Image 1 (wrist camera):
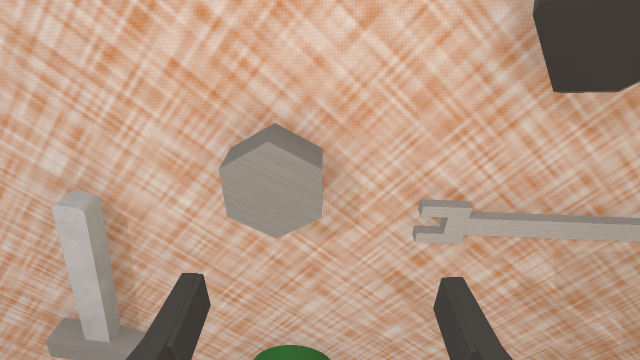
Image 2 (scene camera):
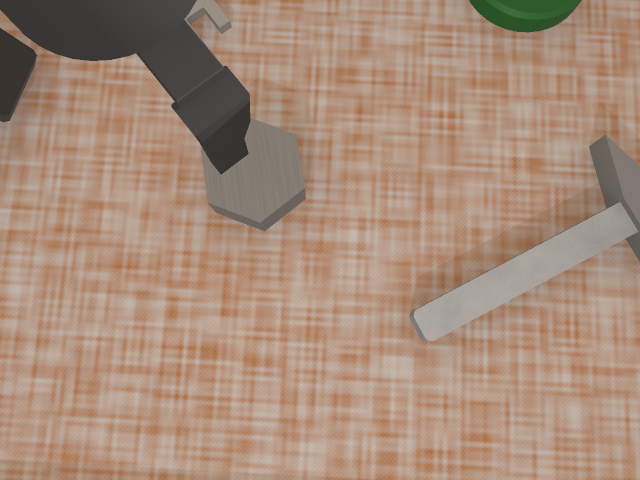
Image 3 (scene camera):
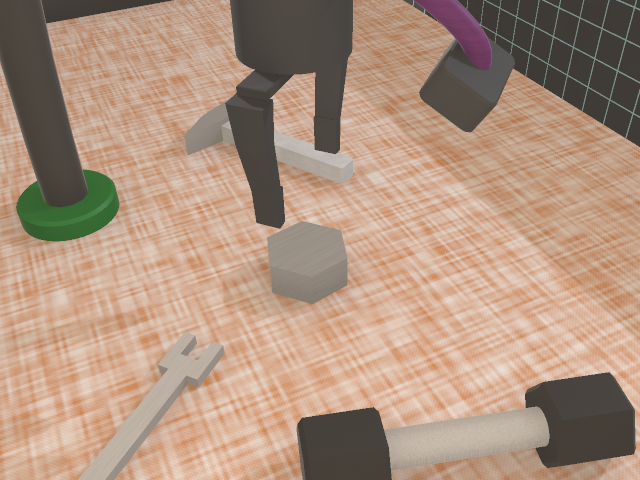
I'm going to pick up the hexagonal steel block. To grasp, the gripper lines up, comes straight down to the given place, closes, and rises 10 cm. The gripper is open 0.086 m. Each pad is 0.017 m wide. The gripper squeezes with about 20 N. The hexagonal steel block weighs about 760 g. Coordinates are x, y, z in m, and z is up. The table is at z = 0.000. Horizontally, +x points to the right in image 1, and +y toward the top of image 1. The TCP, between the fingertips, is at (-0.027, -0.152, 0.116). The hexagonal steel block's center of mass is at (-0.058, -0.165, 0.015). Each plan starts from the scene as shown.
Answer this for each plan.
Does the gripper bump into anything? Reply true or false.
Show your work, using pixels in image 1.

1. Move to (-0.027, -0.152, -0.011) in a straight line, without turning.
Path of the gripper's tip: (321, 291) to (323, 147)
Height above the table: 0.116 m to -0.011 m
After 0.087 m, a finger hits the hexagonal steel block at (249, 163).
Answer: true

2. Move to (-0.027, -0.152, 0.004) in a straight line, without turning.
Path of the gripper's tip: (321, 291) to (323, 156)
Height above the table: 0.116 m to 0.004 m
After 0.087 m, a finger hits the hexagonal steel block at (249, 163).
Answer: true
